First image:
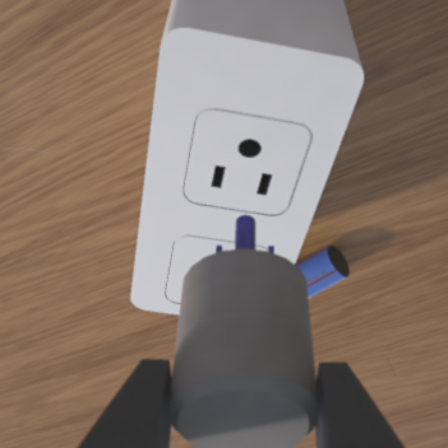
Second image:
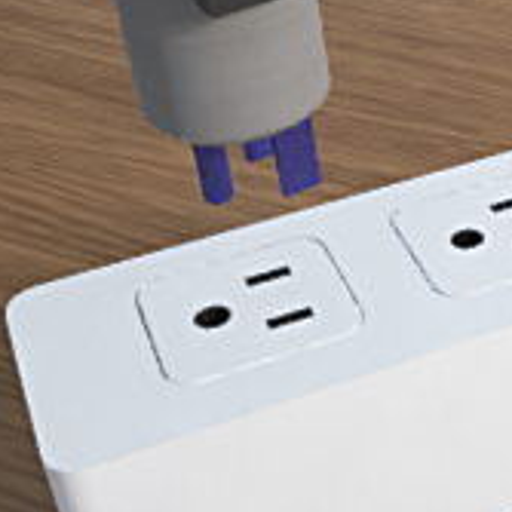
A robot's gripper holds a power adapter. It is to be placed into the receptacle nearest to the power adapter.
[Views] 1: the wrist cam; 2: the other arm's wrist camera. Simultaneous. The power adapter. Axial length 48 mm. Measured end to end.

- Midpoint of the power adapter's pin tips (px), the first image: (245, 238)
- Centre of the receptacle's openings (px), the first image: (245, 166)
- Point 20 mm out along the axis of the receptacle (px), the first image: (244, 217)
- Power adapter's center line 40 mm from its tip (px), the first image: (243, 384)
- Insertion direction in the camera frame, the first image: [0.02, -0.66, 0.75]
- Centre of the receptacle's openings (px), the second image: (248, 306)
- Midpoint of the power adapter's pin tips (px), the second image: (254, 184)
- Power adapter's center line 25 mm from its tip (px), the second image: (227, 46)
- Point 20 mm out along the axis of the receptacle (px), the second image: (228, 207)
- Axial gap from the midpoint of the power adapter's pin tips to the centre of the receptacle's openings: 22.1 mm
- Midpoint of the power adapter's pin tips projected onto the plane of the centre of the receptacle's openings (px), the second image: (274, 293)
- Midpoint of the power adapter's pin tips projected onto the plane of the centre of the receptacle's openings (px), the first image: (246, 180)

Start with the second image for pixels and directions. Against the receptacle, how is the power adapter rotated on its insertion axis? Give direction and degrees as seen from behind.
Anticlockwise 10.8°

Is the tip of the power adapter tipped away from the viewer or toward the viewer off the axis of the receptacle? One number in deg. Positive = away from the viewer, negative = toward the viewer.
-0.2

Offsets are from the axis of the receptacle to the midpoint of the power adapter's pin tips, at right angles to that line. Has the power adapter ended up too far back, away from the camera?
Yes

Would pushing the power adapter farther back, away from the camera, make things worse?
Yes
